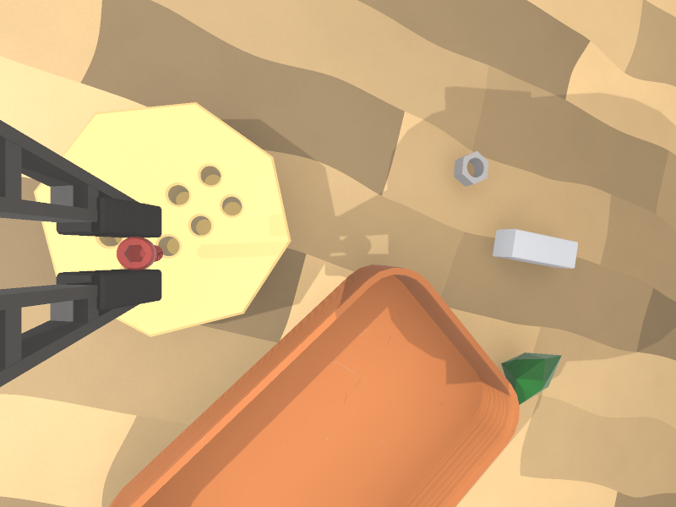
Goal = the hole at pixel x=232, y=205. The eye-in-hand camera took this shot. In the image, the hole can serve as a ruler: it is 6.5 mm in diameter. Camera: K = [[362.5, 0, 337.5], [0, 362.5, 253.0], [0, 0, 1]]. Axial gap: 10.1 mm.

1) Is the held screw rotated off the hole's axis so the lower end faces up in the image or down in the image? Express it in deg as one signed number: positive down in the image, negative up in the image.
1
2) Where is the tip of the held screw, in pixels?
[154, 253]
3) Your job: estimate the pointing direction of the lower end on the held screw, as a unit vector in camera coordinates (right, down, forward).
[-0.32, 0.00, 0.95]
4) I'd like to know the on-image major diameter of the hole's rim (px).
20
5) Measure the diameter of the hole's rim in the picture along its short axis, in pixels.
19
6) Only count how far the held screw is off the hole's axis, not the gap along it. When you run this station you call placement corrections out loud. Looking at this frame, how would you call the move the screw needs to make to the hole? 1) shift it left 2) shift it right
2
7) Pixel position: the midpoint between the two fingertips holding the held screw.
[142, 253]
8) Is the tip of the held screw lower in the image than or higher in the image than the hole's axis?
lower
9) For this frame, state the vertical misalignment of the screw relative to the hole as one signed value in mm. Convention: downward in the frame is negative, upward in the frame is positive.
-15.8 mm
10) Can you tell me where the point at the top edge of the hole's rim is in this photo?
[232, 196]
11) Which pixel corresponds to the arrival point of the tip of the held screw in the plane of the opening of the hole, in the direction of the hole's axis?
[161, 252]
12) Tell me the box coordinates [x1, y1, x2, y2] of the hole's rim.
[222, 196, 241, 215]
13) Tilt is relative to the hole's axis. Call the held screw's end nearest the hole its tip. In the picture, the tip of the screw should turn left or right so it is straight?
right
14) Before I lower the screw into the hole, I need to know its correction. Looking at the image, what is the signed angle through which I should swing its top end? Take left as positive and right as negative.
3°
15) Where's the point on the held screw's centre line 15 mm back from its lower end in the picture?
[144, 253]
